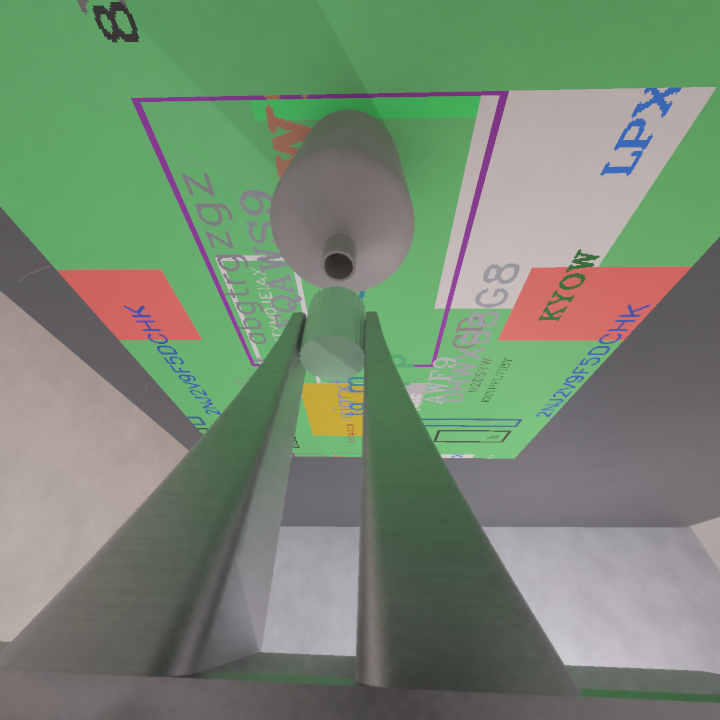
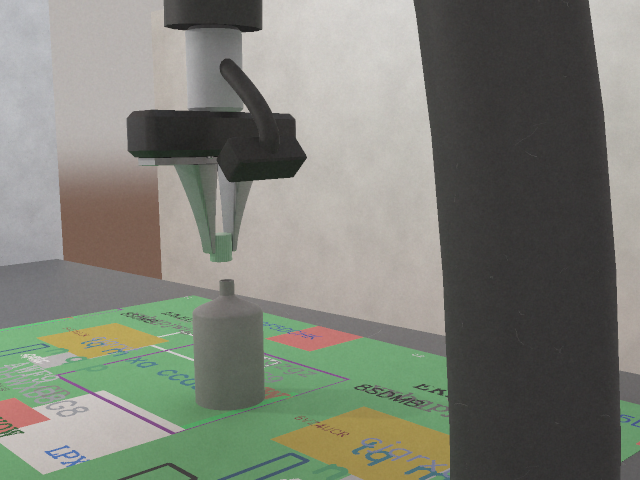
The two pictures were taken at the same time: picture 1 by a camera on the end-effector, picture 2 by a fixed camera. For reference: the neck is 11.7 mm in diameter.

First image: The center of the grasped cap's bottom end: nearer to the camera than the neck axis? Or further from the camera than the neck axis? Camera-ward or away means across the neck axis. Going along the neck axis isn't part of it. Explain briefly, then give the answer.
The first image: leading end at [337, 310], neck at [338, 266]
The second image: leading end at [221, 260], neck at [226, 280]
Let g be the gap along the axis, d the offset away from the first image's camera, and s the offset to the right in the first image
s ≈ 1.3 mm
In the first image it looks 12.7 mm out along the axis: 0.51 g + 0.86 d - 0.01 s = 12.7
In the second image it looks 15.9 mm out along the axis: 0.98 g + 0.16 d - 0.08 s = 15.9
Solving: g = 15.4 mm, d = 5.6 mm
Answer: further
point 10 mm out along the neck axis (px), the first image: [336, 284]
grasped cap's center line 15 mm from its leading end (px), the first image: [334, 343]
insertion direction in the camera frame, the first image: [0.02, -0.74, 0.67]
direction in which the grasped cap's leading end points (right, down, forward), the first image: [0.00, -0.74, 0.68]
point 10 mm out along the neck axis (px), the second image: [226, 267]
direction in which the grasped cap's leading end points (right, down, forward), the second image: [0.02, 0.99, 0.15]
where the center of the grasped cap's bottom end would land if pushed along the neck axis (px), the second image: [221, 279]
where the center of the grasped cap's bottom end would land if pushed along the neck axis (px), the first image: [340, 282]
